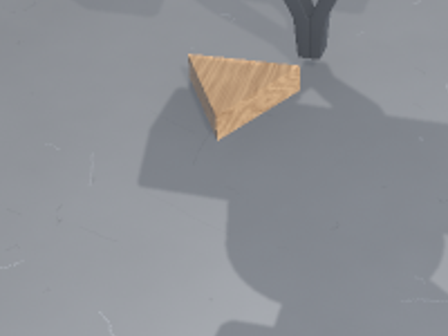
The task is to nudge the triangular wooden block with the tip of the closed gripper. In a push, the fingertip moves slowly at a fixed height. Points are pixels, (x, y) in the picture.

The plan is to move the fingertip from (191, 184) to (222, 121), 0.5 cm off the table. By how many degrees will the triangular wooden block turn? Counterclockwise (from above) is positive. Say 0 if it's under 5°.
0
